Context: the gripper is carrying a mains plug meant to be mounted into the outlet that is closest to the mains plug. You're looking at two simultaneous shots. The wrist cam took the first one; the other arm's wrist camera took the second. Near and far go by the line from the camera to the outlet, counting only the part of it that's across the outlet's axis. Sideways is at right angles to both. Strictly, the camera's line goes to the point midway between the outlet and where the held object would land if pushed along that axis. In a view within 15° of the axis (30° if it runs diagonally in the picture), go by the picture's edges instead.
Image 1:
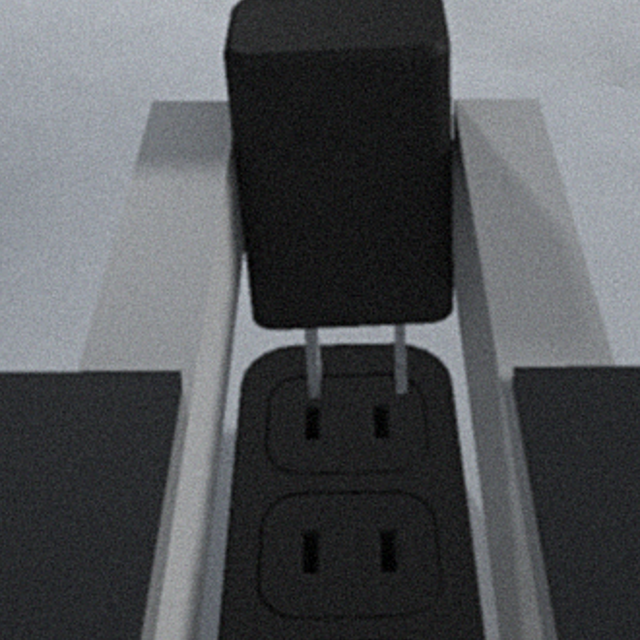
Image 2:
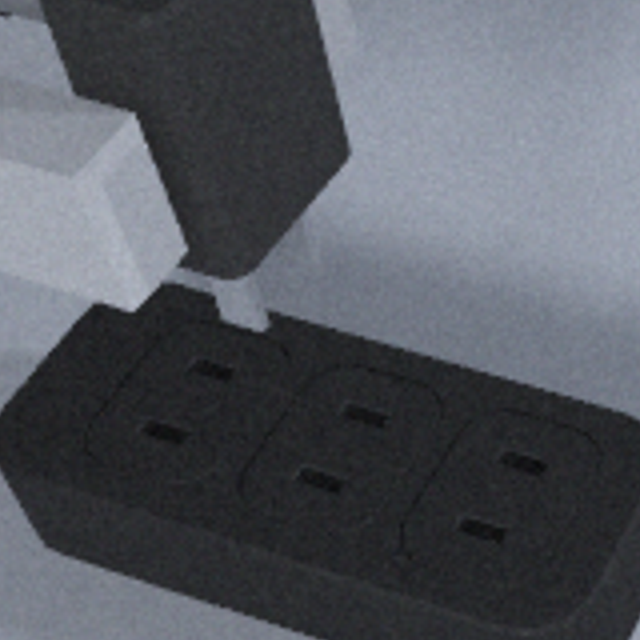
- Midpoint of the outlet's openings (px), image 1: (348, 551)
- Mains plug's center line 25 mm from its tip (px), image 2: (233, 160)
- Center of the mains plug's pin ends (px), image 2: (274, 292)

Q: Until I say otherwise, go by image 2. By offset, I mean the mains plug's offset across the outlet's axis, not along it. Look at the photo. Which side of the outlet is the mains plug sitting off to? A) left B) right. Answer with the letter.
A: A

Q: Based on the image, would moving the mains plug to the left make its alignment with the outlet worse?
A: Yes
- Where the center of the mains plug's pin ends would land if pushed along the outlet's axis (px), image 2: (332, 452)
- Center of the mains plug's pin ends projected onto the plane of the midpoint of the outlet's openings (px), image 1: (358, 554)
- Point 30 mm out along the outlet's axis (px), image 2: (297, 320)

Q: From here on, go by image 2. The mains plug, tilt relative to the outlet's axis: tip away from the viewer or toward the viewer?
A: Toward

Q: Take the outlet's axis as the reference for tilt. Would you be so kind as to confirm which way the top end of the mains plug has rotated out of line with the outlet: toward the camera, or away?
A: Away
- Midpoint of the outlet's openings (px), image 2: (342, 445)
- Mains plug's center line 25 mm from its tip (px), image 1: (350, 246)
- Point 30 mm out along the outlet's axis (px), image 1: (348, 416)
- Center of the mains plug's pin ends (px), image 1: (358, 380)
